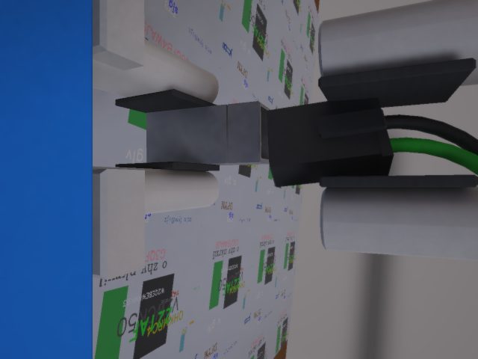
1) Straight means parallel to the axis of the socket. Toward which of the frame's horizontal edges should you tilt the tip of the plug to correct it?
Toward the top edge
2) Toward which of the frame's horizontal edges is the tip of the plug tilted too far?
Toward the bottom edge
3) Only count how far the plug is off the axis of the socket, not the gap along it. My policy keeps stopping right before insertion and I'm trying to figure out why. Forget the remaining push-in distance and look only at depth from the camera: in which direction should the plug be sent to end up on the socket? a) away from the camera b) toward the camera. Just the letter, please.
a
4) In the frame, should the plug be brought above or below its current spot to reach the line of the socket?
Above
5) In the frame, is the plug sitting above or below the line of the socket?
Below
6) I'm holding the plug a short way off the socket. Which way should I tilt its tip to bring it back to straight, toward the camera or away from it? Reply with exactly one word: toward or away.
away
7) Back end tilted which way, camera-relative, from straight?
Away from the camera.
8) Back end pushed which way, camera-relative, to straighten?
Toward the camera.
